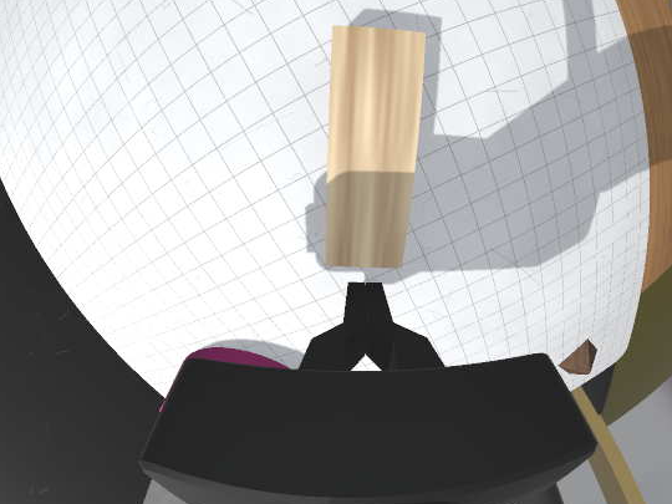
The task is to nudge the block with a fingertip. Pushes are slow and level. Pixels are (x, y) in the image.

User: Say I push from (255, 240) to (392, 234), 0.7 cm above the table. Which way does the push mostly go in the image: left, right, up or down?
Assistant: right

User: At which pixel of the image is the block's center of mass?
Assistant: (369, 150)

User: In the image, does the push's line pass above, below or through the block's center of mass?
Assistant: Below it

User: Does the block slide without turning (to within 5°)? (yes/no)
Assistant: no
